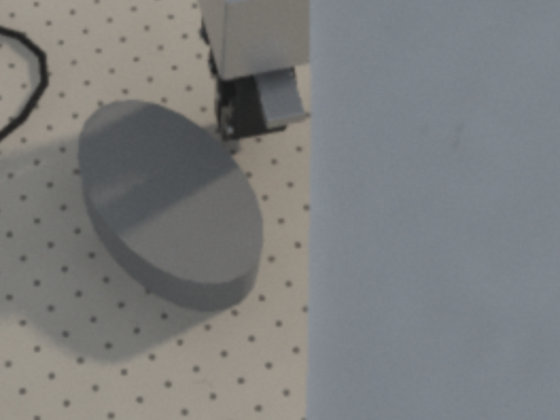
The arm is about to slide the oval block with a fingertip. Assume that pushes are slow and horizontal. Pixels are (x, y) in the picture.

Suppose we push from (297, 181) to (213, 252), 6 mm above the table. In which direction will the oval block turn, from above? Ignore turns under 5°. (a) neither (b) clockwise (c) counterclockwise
b
